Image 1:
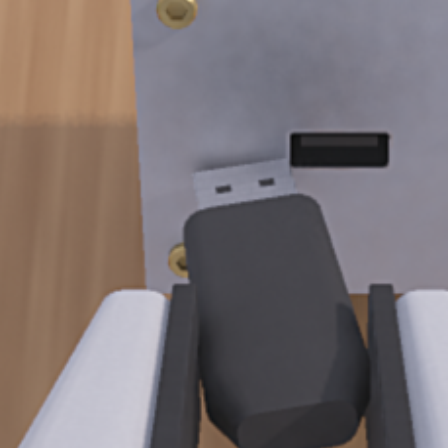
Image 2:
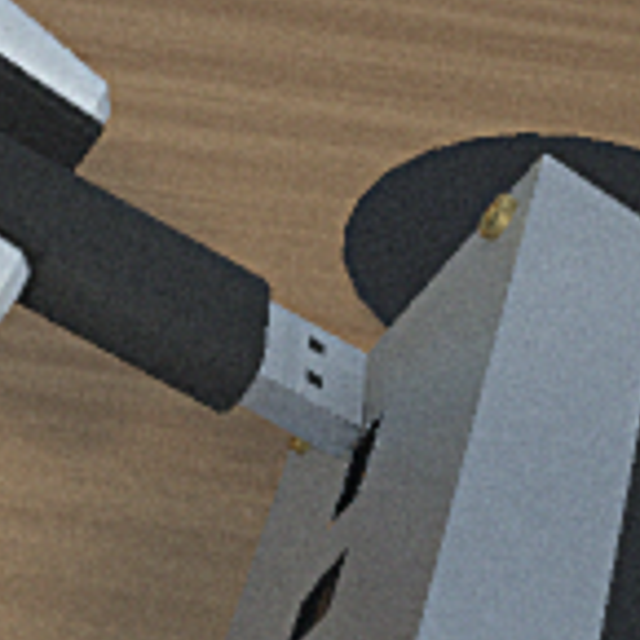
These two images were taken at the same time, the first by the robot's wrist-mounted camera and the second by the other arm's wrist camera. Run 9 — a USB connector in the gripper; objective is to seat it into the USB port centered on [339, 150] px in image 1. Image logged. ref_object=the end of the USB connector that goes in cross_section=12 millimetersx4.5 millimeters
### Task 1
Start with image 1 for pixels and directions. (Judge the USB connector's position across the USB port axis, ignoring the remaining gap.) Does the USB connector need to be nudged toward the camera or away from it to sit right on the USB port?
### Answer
Toward it
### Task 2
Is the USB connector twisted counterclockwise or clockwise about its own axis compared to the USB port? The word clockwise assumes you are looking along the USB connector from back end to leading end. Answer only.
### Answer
counterclockwise
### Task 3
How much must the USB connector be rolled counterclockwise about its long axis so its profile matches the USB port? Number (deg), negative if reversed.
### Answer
-6
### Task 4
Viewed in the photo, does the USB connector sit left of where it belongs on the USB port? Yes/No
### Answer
Yes
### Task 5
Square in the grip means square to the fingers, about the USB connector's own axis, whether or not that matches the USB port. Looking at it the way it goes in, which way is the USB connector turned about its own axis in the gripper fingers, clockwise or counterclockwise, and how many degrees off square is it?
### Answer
6° counterclockwise
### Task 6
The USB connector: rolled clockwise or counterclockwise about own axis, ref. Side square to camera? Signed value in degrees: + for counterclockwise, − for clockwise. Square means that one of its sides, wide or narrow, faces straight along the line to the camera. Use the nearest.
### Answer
-4
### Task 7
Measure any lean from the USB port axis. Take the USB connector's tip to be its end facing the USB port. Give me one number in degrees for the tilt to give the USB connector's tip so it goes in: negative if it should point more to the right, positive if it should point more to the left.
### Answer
-8°
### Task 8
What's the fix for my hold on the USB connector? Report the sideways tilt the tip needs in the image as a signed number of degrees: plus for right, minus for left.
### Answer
8°
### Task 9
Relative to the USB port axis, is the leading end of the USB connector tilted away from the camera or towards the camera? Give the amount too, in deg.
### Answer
0 deg
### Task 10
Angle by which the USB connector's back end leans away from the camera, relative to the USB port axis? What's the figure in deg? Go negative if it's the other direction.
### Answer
0
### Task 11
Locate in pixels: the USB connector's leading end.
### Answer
(242, 180)
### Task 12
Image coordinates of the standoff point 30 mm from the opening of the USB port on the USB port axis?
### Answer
(350, 278)
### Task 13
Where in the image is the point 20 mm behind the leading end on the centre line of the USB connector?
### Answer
(261, 263)
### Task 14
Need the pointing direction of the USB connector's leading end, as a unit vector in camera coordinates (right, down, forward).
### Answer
[-0.13, -0.45, 0.88]
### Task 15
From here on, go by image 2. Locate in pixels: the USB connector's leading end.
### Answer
(353, 406)
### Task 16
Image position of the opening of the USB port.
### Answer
(357, 468)
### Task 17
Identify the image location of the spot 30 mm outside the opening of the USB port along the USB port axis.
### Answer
(90, 288)
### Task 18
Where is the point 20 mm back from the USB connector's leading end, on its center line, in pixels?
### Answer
(177, 309)
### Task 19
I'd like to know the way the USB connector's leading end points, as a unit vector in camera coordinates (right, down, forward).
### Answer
[0.85, 0.50, 0.15]
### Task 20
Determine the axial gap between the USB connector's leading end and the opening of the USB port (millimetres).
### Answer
0.9
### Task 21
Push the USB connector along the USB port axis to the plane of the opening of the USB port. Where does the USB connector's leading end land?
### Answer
(361, 411)
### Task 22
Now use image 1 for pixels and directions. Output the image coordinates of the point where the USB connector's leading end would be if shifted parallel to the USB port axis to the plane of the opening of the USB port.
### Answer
(242, 176)
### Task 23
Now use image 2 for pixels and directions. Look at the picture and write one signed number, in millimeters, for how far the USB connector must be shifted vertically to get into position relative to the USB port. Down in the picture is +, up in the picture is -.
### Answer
+4.6 mm
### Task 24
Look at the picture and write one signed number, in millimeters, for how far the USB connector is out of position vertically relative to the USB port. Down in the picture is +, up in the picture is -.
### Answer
-4.6 mm
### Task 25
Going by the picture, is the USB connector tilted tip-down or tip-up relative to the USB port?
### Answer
tip-up
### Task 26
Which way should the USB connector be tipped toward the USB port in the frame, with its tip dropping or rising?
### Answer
dropping
